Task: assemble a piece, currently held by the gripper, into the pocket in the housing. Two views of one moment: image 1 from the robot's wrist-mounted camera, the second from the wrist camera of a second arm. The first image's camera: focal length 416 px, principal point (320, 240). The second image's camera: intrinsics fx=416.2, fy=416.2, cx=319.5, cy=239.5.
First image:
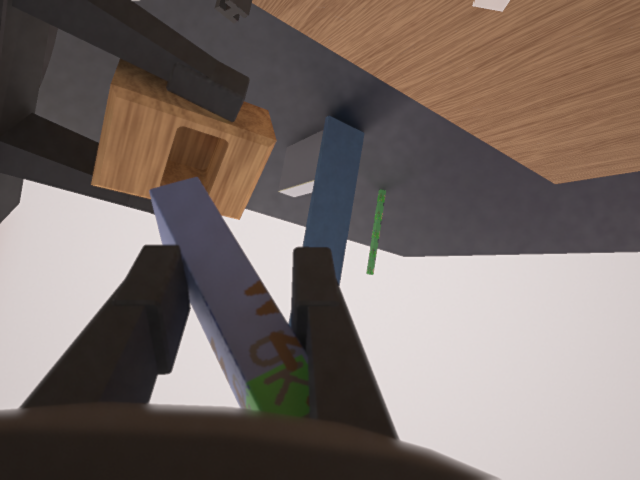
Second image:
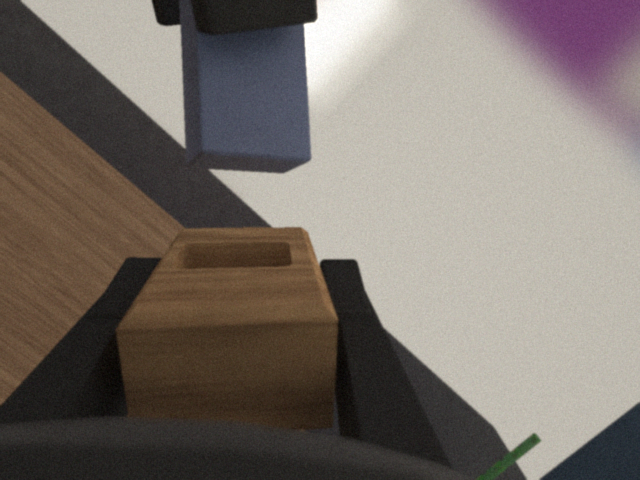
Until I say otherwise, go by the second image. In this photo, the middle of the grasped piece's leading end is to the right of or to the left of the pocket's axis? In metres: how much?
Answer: 0.0029 m right

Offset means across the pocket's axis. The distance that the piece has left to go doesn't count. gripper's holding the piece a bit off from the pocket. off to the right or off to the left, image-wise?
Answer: to the right

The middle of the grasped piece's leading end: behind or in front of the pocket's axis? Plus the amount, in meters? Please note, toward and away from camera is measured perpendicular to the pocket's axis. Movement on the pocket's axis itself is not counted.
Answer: 0.0028 m in front

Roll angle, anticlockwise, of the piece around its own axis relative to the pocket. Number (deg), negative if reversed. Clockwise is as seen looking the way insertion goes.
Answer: 23

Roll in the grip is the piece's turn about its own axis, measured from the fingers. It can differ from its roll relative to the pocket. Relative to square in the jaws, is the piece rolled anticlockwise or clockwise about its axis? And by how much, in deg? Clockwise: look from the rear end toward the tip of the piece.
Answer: 3° clockwise

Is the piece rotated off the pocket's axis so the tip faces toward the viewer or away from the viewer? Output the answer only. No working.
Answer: Toward

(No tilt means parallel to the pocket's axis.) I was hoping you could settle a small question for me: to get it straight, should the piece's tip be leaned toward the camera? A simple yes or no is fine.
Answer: No
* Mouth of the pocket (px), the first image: (193, 165)
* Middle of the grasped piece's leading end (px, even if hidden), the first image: (178, 210)
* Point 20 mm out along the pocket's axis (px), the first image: (193, 212)
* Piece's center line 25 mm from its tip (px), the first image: (220, 287)
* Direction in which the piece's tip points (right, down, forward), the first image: [-0.52, -0.67, 0.52]
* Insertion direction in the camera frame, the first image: [-0.21, -0.67, 0.71]
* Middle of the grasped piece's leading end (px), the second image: (248, 164)
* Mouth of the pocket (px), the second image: (235, 254)
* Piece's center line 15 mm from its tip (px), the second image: (244, 76)
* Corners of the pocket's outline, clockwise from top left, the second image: (184, 243), (288, 241), (293, 266), (169, 269)
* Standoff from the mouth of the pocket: 0.0167 m
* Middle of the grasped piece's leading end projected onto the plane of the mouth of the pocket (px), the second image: (251, 258)
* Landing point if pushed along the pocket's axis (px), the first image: (180, 172)

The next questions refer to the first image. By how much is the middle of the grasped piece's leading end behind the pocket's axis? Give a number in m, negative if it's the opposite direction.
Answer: 0.0023

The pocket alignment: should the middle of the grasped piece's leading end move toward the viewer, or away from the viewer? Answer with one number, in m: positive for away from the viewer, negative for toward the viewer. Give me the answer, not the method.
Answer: -0.0023

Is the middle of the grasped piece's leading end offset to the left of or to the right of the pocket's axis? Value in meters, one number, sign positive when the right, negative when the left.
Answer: -0.0032
